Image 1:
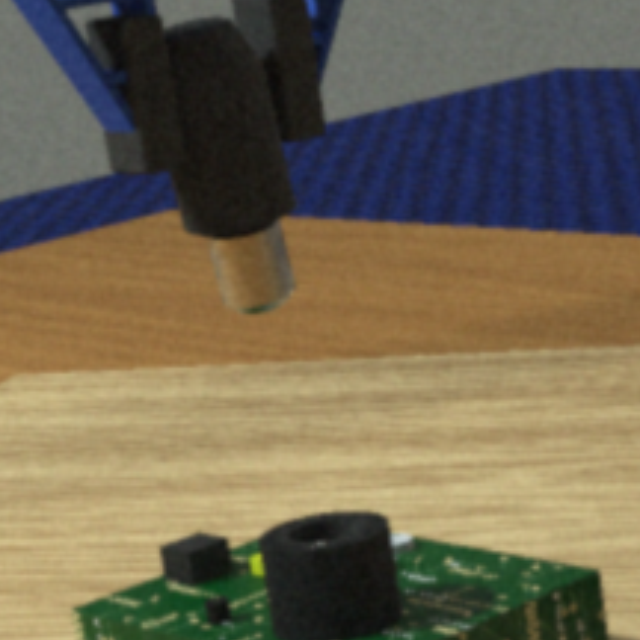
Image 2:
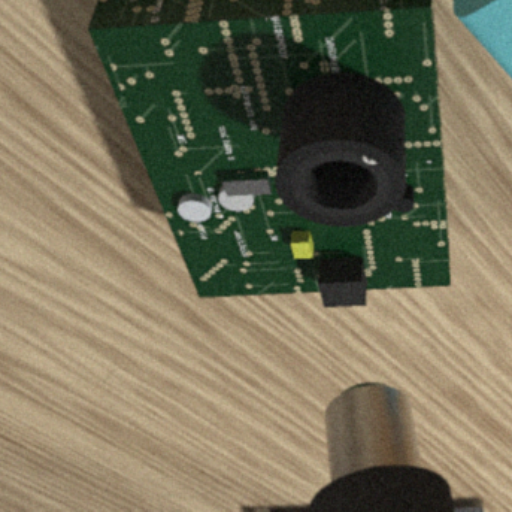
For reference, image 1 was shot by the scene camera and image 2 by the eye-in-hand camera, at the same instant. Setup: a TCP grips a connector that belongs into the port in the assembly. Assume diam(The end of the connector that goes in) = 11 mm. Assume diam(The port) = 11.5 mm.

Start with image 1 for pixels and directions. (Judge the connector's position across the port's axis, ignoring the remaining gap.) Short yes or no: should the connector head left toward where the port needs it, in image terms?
No
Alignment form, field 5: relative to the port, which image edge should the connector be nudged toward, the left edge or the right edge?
Right edge
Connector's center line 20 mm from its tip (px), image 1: (230, 176)
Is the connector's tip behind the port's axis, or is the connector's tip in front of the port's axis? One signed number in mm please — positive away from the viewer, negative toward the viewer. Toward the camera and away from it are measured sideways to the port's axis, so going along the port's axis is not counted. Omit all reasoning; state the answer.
-3.3
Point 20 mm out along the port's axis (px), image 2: (334, 292)
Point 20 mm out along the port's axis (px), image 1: (303, 406)
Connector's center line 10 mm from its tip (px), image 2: (376, 471)
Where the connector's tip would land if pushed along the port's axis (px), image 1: (300, 540)
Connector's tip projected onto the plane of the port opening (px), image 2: (372, 182)
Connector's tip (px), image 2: (366, 399)
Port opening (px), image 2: (340, 185)
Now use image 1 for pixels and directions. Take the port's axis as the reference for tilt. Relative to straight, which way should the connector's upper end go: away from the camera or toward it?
Its upper end should go away from the camera.
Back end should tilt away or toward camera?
away
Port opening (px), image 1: (323, 530)
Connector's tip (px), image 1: (262, 304)
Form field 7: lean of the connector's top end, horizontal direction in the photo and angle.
Left, 5°
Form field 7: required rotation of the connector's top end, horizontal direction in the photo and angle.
Right, 5°
